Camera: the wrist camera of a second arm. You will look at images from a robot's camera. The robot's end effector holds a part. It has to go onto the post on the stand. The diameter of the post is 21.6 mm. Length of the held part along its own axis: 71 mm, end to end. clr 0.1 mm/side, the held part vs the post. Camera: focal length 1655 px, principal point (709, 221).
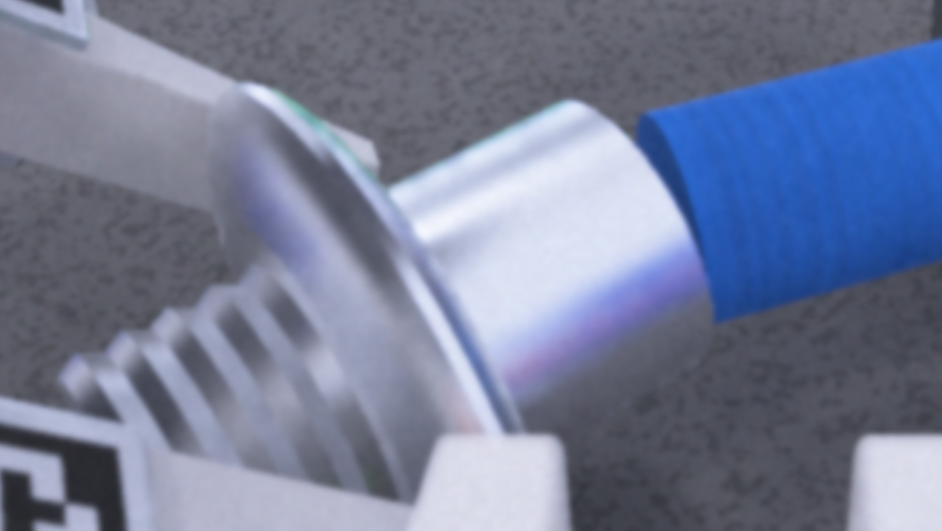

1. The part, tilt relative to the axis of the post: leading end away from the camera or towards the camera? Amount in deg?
11.7 degrees away
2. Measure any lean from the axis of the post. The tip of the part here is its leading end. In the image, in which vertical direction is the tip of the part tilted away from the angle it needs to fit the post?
Up
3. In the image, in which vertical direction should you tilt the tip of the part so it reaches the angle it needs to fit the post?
Down
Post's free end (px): (670, 221)
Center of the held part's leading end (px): (626, 234)
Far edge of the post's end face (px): (649, 227)
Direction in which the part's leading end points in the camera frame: [0.79, -0.44, 0.41]
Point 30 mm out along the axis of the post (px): (365, 302)
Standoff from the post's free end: 4.5 mm
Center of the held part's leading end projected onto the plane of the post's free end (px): (671, 222)
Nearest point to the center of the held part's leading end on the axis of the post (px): (626, 233)
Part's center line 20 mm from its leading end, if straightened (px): (423, 288)
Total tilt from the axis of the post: 17.3 degrees
